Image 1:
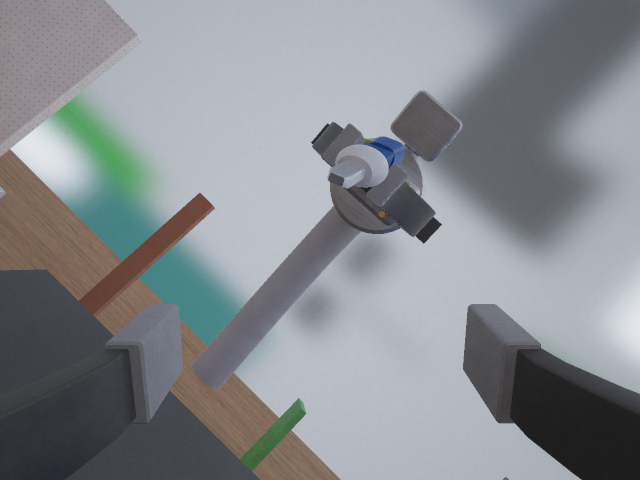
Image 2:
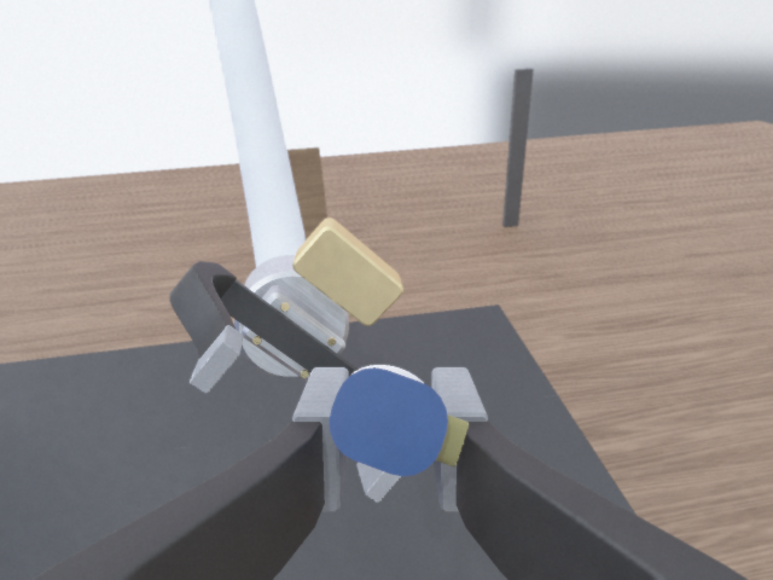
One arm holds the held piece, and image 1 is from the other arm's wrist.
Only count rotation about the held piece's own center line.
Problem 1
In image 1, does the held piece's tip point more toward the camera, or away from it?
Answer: Toward
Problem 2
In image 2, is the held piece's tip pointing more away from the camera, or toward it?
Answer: Away
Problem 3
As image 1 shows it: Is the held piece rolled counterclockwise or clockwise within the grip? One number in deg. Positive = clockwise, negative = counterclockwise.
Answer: -20
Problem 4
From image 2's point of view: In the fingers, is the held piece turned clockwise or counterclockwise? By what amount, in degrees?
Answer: Clockwise, 20°
